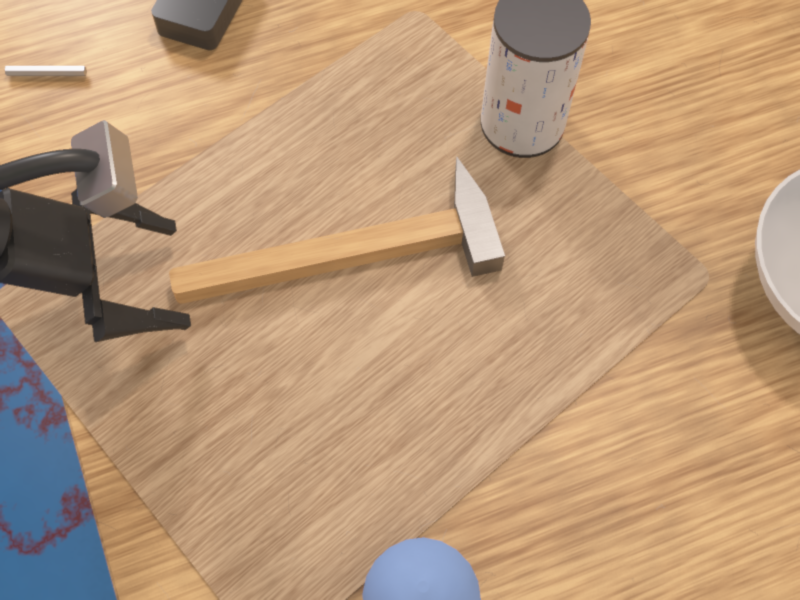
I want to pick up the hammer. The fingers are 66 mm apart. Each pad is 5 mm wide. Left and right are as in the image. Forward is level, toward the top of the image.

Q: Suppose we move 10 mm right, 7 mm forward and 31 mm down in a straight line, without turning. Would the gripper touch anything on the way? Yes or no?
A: Yes
